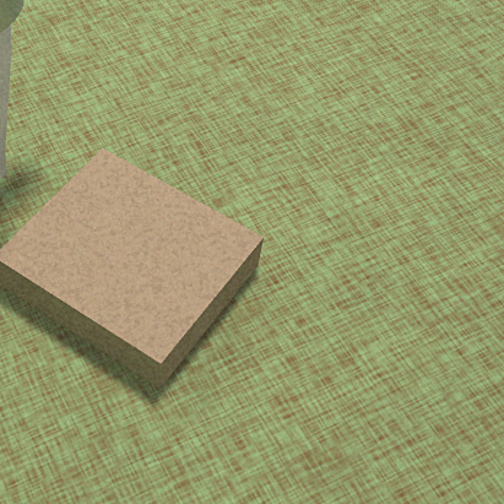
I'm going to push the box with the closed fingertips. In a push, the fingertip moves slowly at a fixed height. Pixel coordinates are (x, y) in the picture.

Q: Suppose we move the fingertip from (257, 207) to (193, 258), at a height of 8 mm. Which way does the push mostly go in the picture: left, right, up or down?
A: left

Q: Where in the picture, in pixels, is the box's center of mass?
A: (129, 261)

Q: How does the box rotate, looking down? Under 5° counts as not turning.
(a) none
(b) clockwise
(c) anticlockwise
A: b
